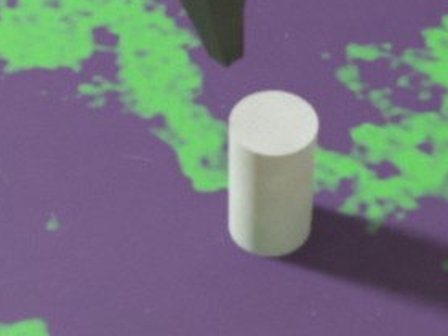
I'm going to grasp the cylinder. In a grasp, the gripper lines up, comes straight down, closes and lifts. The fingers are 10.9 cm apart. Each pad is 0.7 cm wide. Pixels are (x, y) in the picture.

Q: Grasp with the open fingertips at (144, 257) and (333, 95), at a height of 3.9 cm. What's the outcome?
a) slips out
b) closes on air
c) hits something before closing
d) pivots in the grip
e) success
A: e
